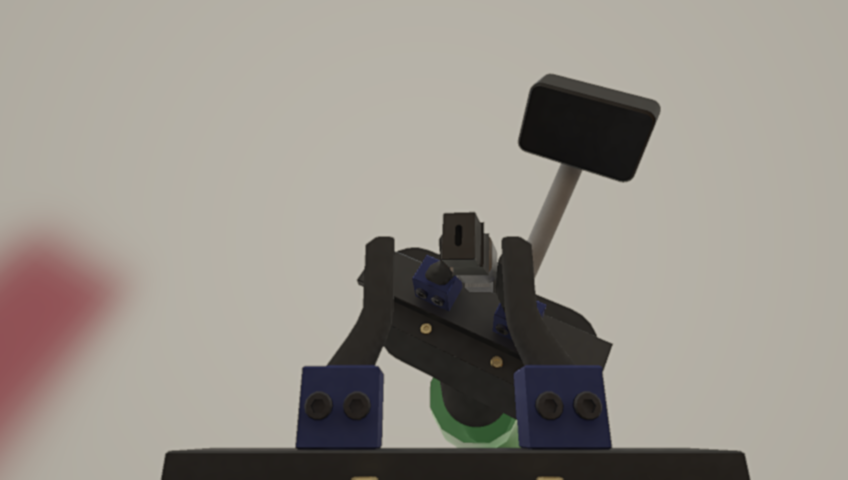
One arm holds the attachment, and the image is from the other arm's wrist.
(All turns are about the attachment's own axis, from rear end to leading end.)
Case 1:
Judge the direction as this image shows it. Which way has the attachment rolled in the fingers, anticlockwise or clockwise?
Anticlockwise
